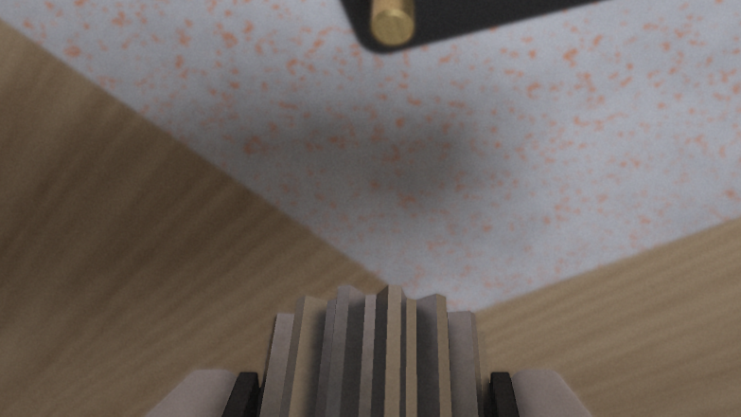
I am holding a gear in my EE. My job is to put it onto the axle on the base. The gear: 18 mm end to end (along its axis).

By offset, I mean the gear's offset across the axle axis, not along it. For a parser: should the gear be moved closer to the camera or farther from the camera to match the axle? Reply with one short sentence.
It should be moved closer to the camera.

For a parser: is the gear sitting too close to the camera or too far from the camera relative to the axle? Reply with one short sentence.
It is too far from the camera.
